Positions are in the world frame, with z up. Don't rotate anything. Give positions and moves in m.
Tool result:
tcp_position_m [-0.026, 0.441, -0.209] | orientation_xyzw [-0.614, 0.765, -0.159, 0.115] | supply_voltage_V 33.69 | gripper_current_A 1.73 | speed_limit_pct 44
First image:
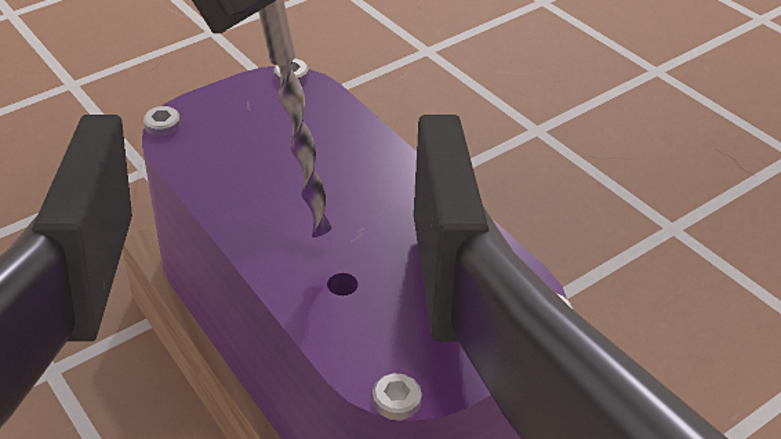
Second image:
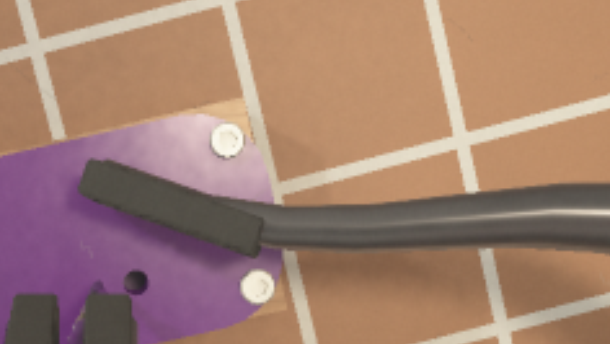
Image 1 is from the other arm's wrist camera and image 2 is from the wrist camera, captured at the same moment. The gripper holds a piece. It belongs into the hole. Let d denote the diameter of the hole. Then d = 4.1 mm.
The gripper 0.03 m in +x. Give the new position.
[0.004, 0.441, -0.209]
